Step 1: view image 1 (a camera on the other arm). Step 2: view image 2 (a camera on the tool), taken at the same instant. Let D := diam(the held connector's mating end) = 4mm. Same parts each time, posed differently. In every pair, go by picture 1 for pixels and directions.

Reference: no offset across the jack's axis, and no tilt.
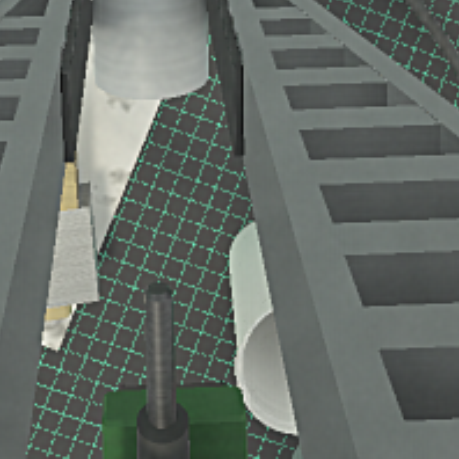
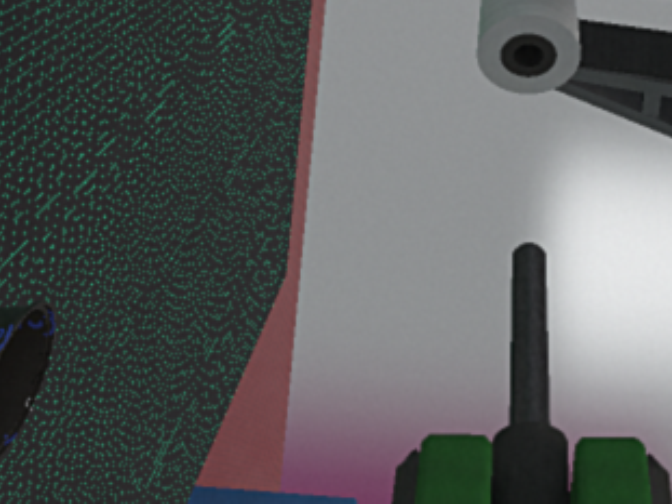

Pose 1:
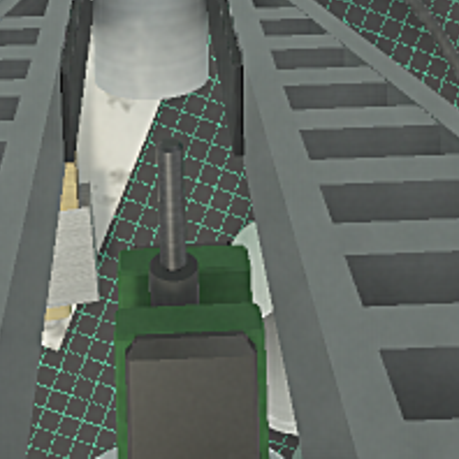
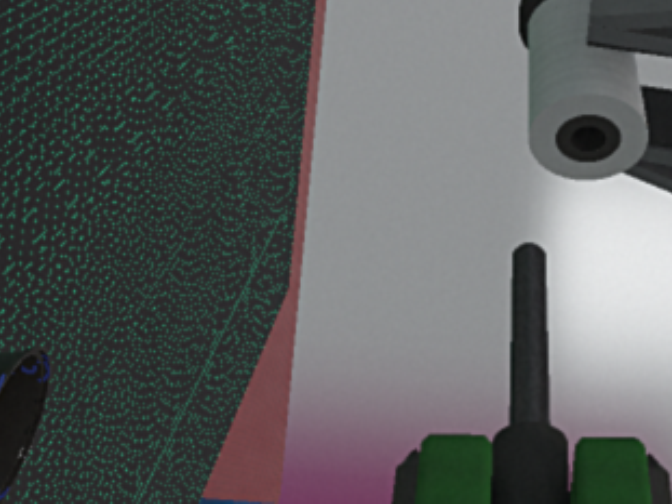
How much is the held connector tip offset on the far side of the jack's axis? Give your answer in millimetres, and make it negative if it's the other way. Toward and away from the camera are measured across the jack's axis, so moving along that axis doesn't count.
7.7

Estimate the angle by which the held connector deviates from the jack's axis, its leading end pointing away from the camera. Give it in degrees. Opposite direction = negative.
0

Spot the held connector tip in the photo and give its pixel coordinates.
(169, 142)

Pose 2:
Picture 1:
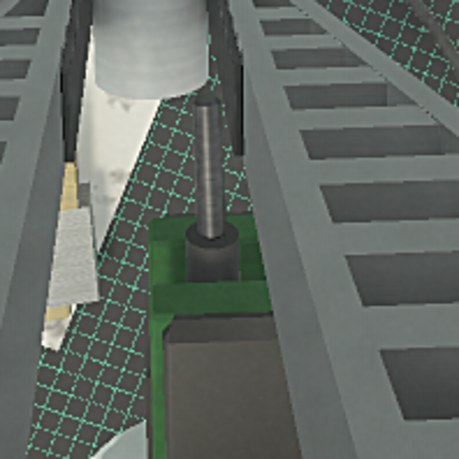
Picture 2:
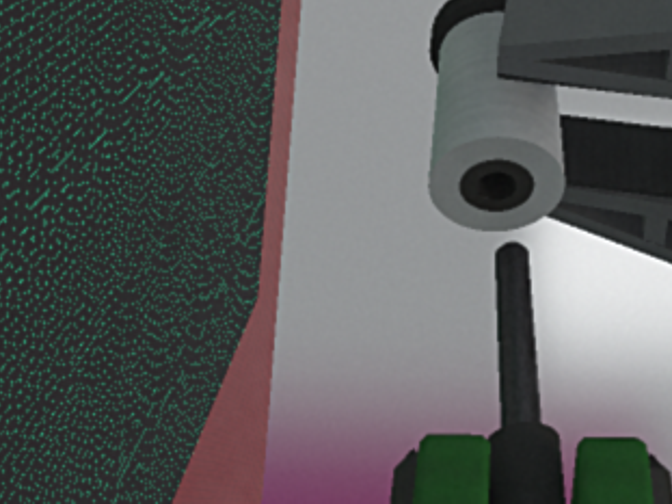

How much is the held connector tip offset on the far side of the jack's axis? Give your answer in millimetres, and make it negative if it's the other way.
-1.6

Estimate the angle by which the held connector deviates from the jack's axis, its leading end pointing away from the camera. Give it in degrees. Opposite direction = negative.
2

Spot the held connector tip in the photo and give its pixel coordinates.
(206, 96)
